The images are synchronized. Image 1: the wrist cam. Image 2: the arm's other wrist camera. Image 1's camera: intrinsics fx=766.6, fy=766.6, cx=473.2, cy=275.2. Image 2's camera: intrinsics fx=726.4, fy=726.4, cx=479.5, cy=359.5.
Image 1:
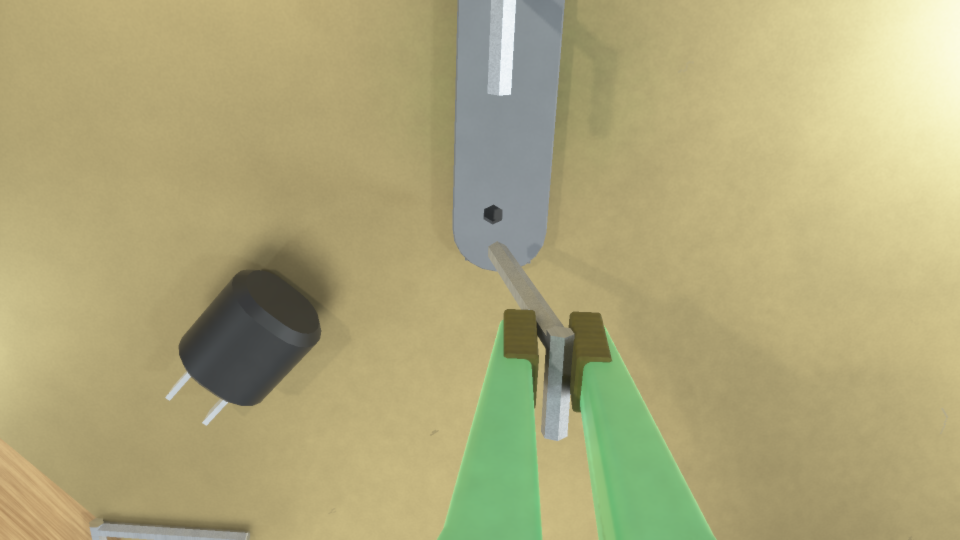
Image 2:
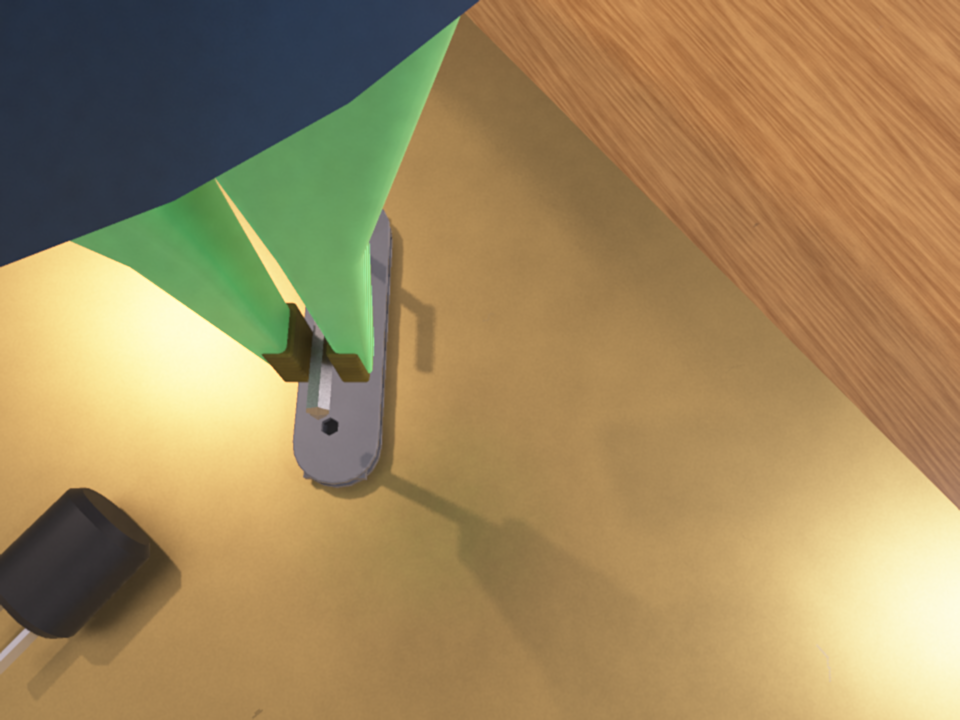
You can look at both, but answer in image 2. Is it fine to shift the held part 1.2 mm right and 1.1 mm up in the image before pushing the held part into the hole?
No. That move goes the wrong way. Swing the held part's back end 13° left and 5° down in the image, pivoting on its tip. Move the held part 1.2 mm left and 1.1 mm up in the image. Then slide it straight in.
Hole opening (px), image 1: (493, 214)
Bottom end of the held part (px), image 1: (496, 250)
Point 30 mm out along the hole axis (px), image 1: (491, 262)
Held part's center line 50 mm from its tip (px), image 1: (557, 341)
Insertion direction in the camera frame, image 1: [0.04, -0.43, 0.90]
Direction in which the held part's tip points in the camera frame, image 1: [-0.19, -0.35, 0.92]
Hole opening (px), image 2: (329, 426)
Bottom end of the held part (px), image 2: (318, 411)
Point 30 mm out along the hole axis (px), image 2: (306, 398)
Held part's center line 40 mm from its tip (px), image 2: (323, 349)
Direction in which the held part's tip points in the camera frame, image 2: [-0.22, 0.39, 0.89]
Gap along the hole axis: 20.9 mm
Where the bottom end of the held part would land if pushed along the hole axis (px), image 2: (333, 430)
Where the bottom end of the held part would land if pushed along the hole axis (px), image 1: (497, 218)
